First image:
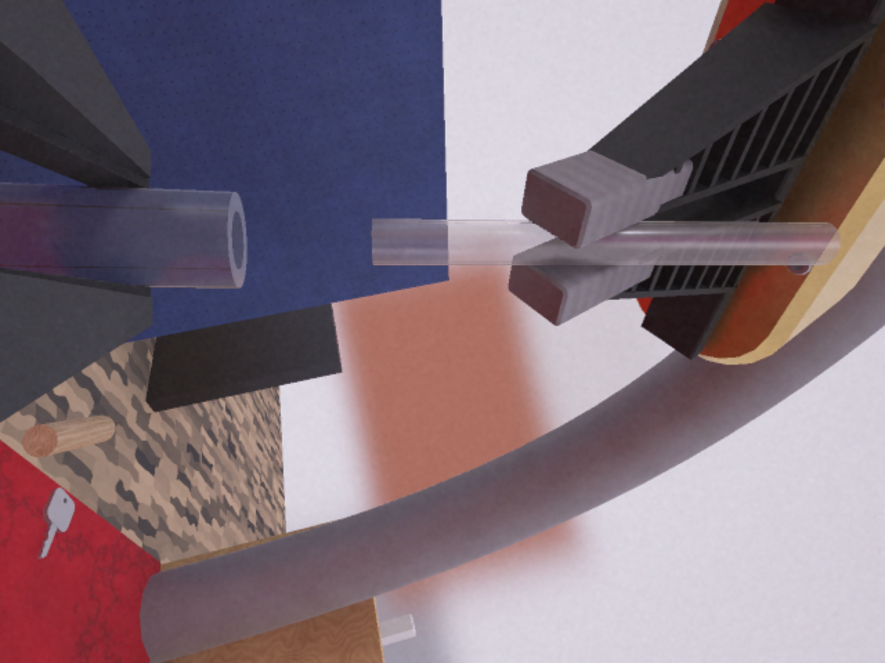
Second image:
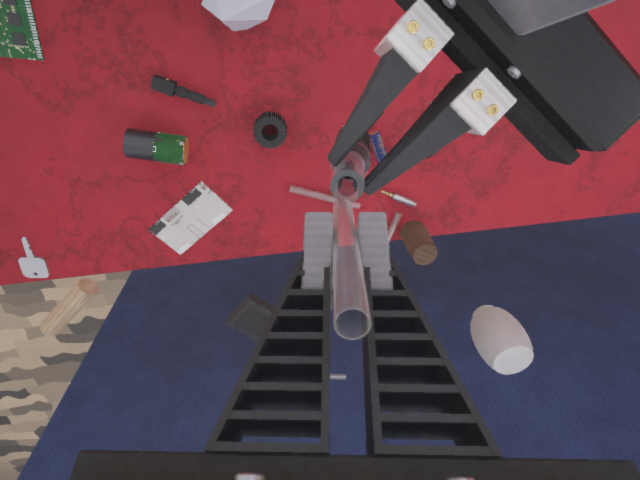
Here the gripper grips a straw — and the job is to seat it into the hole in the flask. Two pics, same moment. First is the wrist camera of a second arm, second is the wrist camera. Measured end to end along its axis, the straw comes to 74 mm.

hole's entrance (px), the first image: (238, 240)
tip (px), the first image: (372, 242)
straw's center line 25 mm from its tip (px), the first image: (532, 242)
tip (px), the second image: (342, 208)
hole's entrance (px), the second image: (347, 186)
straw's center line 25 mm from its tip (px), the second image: (344, 232)
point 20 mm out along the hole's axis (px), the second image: (344, 204)
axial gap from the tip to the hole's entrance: 19 mm
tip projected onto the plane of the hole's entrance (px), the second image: (345, 190)
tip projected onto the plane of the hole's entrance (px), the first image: (240, 238)
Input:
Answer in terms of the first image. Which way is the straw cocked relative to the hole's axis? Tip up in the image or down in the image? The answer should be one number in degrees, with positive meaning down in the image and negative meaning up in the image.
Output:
1
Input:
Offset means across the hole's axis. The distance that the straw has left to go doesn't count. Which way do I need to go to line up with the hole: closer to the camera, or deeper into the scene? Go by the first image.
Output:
Closer to the camera.
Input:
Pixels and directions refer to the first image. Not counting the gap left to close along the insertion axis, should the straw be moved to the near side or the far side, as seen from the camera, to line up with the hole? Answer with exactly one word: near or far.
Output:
near
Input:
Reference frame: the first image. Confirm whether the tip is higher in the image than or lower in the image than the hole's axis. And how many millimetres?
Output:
0 mm
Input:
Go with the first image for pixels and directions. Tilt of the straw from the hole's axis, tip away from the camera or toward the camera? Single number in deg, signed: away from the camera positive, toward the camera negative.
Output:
6
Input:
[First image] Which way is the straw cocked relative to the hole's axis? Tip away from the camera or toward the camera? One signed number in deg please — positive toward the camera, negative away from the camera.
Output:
-6
